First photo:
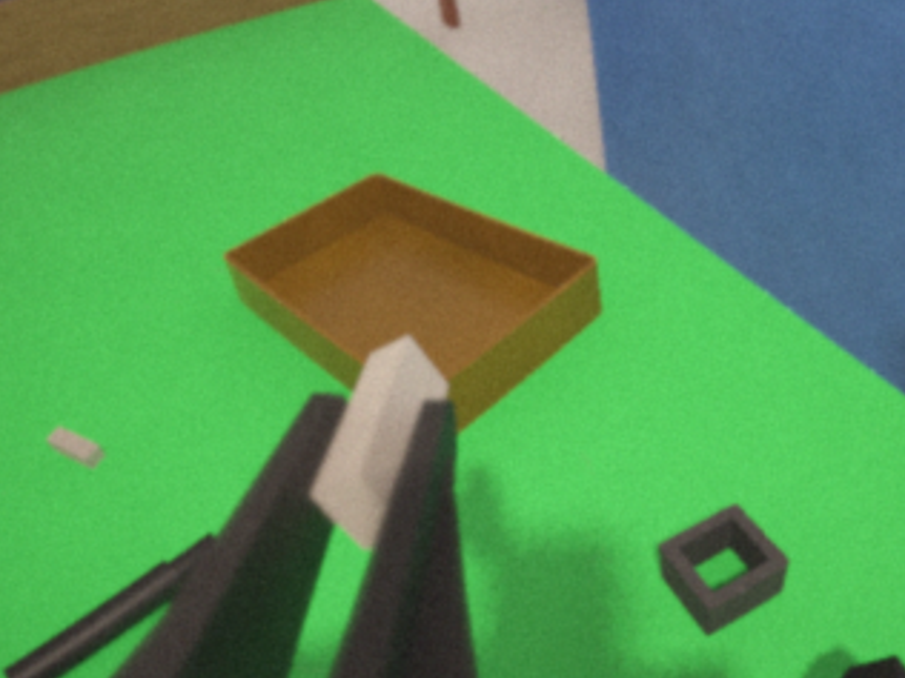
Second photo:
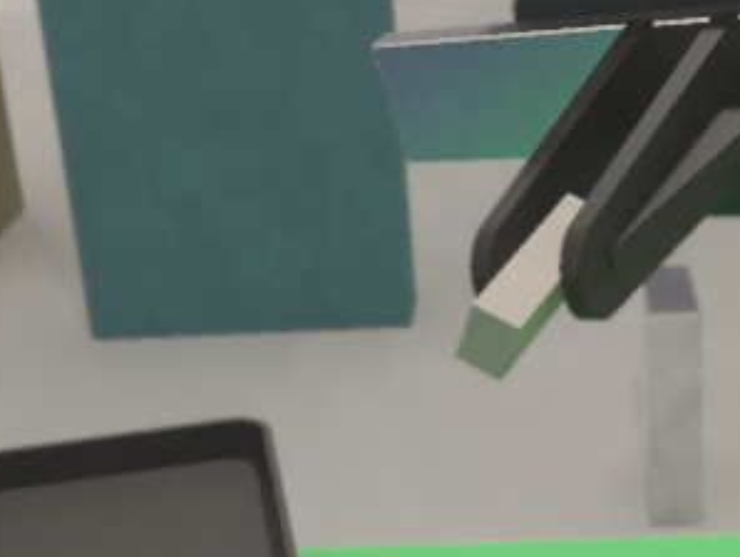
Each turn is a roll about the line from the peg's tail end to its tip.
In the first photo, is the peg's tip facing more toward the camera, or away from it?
Away
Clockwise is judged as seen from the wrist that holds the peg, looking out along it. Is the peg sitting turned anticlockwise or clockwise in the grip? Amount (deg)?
32° anticlockwise
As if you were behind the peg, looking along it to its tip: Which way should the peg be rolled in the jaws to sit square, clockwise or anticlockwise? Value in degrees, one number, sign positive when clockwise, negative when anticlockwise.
32
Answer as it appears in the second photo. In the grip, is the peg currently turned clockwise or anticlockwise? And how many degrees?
32° clockwise
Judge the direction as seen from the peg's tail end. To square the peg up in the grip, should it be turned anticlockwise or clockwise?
Clockwise
